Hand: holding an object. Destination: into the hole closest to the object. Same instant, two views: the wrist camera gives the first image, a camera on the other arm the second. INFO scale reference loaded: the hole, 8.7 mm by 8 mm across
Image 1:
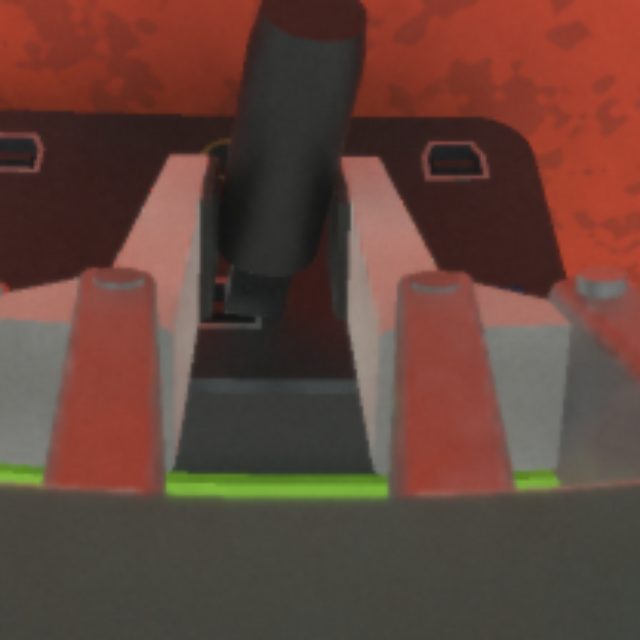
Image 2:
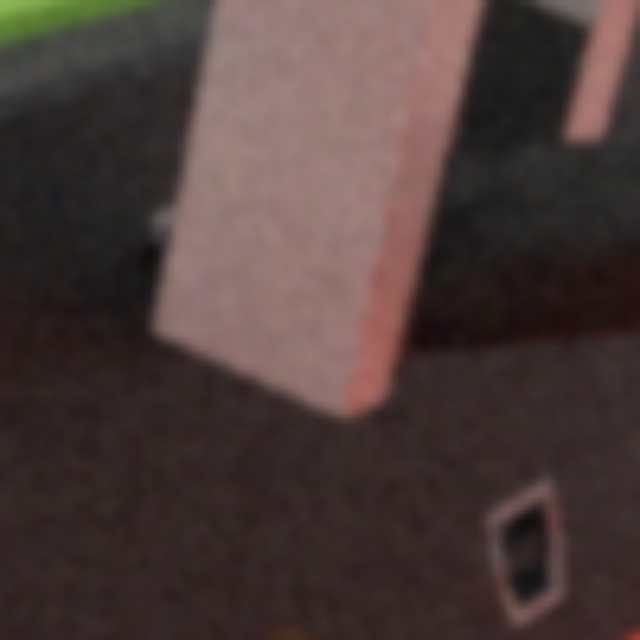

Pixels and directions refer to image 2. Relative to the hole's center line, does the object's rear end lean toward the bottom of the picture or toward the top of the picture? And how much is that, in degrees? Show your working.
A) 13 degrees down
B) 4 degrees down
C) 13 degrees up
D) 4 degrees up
Leading end at (188, 285)
30 mm back along its center line: (530, 245)
If it were straight, that would be at (570, 272)
The difference has a component of 28.5 px toward the top of the picture
At about 15.1 px/mm, that's 28.5 / 15.1 = 1.9 mm
Its rear end leans asin(1.9 / 30) = 4° that way, so its leading end points toward the bottom of the picture
Answer: D

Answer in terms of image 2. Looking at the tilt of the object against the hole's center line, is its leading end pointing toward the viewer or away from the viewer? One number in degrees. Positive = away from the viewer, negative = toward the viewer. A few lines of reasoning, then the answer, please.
If it were straight, the object would be seen about 55° from end-on
It's seen about 47° from end-on
Its rear end leans 55 - 47 = 8° toward the viewer, so its leading end points away from the viewer
Answer: 8

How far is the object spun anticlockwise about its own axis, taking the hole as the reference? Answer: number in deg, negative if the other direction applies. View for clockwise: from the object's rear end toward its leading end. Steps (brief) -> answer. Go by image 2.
Across its leading end, its midline runs from (174, 234) to (201, 336)
Matched to the hole, that would run from (174, 234) to (201, 336)
So it's rolled about 0°
Answer: 0

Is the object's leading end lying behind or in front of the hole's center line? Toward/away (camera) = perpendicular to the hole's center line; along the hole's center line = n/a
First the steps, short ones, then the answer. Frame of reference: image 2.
Image 2: leading end at (188, 285), hole at (208, 268)
Image 1: leading end at (253, 297), hole at (224, 302)
Let g be the gap along the axis, d the offset away from image 2's camera, and s the offset downward in image 2
s ≈ 1.2 mm
In image 2 it looks -1.4 mm out along the axis: 0.82 g + 0.57 d = -1.4
In image 1 it looks 4.1 mm across the axis (right is positive): -0.97 d + 0.25 s = 4.1
Solving: g = 1.0 mm, d = -3.9 mm
Answer: in front
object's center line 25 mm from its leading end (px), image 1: (280, 175)
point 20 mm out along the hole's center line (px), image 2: (456, 259)
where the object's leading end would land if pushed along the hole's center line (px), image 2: (176, 285)
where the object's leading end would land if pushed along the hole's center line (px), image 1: (253, 301)
